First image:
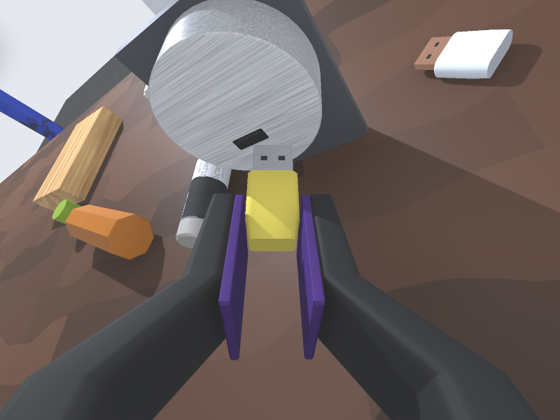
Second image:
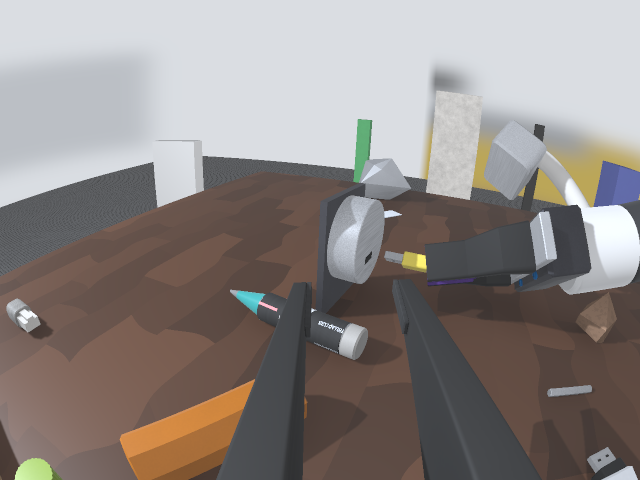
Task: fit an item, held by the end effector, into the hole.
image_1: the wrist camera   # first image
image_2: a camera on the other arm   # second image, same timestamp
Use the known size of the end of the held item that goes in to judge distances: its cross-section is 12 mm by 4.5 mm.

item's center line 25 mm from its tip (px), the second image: (423, 263)
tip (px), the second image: (386, 255)
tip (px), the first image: (272, 149)
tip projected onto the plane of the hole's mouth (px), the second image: (373, 252)
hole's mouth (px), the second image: (368, 257)
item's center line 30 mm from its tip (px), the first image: (272, 232)
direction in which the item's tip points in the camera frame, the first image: [-0.01, -0.84, 0.54]
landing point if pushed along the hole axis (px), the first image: (274, 129)
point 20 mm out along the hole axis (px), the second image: (398, 265)
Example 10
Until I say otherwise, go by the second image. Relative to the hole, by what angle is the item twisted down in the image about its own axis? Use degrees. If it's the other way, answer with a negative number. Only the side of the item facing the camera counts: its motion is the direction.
-34
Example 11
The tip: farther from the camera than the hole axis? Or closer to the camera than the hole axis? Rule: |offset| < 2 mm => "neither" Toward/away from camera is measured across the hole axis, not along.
farther
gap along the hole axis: 9 mm
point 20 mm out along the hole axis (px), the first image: (244, 186)
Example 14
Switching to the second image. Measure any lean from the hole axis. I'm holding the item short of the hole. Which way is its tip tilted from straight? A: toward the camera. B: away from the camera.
A
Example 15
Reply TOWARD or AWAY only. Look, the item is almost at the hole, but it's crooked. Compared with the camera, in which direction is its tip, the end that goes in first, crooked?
TOWARD
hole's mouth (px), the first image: (250, 139)
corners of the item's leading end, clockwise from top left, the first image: (253, 144), (292, 144), (291, 154), (254, 154)
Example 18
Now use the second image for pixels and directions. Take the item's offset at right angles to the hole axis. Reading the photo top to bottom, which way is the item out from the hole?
Toward the top
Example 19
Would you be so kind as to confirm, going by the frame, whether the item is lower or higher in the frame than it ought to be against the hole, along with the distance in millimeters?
Higher, 4 mm
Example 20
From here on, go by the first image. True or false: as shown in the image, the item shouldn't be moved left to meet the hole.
False
